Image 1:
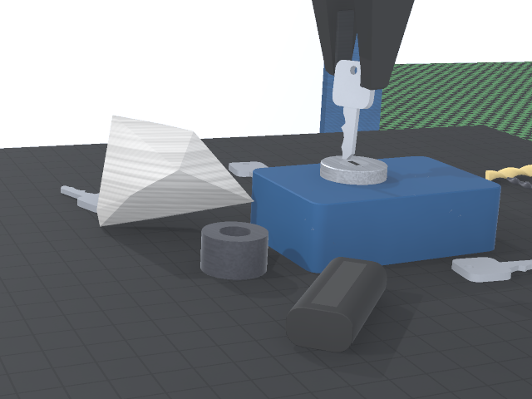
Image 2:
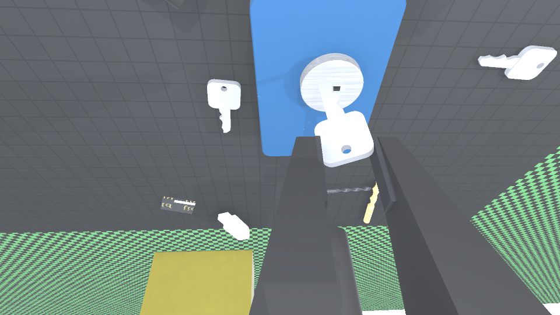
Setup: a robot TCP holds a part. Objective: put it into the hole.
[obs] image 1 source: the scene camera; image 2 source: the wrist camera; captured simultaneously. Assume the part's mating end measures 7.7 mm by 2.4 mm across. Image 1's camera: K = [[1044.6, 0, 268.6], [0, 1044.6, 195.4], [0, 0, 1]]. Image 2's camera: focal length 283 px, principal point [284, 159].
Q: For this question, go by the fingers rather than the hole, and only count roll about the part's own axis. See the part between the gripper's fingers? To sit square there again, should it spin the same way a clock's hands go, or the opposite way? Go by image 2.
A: It should spin the same way as a clock's hands, by 20°.

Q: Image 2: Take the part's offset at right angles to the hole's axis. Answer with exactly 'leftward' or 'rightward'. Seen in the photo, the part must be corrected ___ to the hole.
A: rightward

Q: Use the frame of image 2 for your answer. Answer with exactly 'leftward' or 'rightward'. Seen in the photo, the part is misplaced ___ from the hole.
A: leftward

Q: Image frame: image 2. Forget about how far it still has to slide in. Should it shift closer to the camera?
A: No

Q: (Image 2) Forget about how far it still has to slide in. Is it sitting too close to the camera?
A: Yes

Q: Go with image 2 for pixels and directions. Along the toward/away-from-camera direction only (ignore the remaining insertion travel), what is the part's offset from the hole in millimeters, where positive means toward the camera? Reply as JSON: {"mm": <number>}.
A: {"mm": 8.8}

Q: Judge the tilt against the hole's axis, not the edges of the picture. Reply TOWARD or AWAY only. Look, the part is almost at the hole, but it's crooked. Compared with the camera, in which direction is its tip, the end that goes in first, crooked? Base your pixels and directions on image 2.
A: TOWARD

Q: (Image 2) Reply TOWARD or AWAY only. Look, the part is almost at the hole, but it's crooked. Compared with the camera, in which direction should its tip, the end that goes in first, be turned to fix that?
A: AWAY

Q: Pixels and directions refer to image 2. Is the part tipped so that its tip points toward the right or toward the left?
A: Its tip points toward the left.

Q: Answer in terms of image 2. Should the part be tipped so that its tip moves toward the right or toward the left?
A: Its tip should move toward the right.

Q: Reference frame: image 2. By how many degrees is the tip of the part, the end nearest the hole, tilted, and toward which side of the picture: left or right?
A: 3° to the left

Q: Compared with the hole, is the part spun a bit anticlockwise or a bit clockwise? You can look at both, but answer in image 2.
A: anticlockwise

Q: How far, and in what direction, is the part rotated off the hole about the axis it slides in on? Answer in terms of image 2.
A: 21 degrees counterclockwise

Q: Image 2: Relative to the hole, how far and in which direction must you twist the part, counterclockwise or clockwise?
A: Twist it 21° clockwise.
